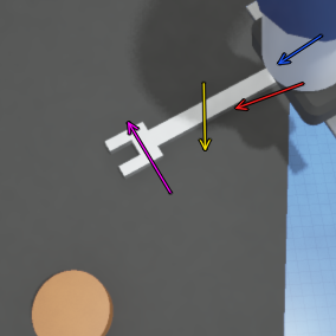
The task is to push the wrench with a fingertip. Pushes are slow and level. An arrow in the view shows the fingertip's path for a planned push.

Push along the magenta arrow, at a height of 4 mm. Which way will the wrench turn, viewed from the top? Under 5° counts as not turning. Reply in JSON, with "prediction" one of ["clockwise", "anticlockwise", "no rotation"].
{"prediction": "clockwise"}
